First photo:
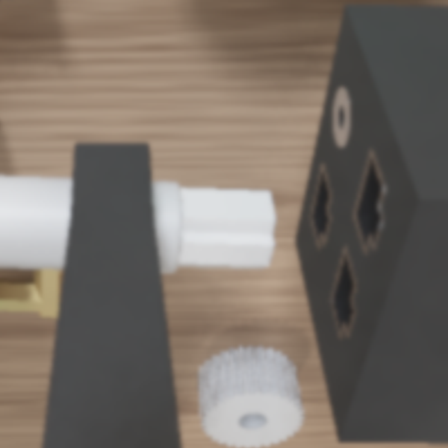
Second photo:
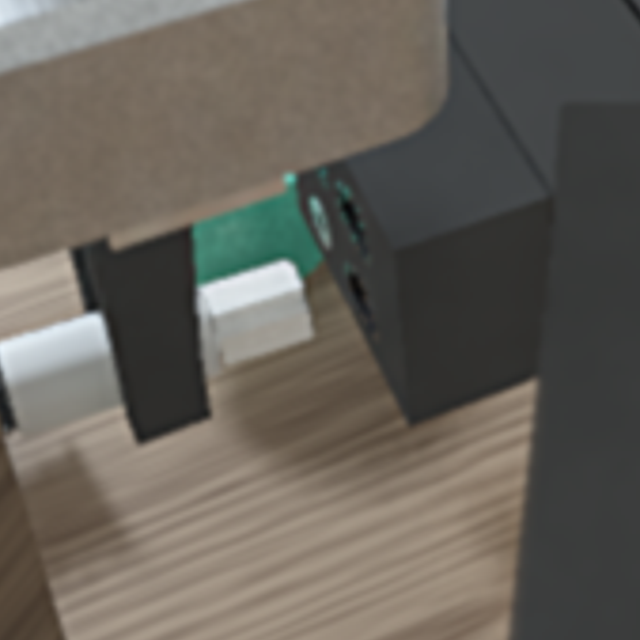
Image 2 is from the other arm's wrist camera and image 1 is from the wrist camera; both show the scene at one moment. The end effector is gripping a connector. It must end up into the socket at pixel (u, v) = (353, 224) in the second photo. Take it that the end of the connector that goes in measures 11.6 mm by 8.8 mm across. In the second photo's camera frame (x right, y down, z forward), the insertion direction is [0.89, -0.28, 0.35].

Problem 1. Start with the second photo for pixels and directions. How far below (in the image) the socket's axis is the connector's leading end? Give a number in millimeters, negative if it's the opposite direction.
8
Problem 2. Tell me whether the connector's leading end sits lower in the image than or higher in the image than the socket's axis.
Lower
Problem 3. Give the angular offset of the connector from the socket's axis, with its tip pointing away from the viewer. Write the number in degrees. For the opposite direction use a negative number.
-1
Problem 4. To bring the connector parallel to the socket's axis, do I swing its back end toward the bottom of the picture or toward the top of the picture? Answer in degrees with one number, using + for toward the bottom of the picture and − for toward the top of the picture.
2
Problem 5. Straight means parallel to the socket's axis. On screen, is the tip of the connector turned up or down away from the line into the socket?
down
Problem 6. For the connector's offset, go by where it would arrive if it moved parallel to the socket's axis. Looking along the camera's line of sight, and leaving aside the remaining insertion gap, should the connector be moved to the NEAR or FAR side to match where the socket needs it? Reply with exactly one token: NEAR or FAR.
NEAR
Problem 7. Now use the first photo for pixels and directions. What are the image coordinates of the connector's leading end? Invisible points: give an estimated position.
(267, 230)
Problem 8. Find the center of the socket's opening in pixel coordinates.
(343, 293)
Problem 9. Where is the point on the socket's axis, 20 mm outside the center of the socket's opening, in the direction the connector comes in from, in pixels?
(213, 292)
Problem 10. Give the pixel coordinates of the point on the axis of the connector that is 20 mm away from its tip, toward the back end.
(147, 226)
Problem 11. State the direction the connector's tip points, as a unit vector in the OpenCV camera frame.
[1.00, 0.04, 0.03]
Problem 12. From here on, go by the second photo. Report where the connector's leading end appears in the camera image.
(301, 298)
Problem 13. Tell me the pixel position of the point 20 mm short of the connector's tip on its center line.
(180, 336)
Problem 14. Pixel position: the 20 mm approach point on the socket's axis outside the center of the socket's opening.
(232, 265)
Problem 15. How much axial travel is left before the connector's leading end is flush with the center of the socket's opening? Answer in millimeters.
10 mm
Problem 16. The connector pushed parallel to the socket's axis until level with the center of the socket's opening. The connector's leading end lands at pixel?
(359, 277)
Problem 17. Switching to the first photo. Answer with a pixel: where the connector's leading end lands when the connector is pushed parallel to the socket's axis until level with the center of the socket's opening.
(327, 231)
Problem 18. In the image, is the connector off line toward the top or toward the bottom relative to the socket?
Toward the top
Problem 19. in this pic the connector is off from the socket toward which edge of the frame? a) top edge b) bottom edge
a
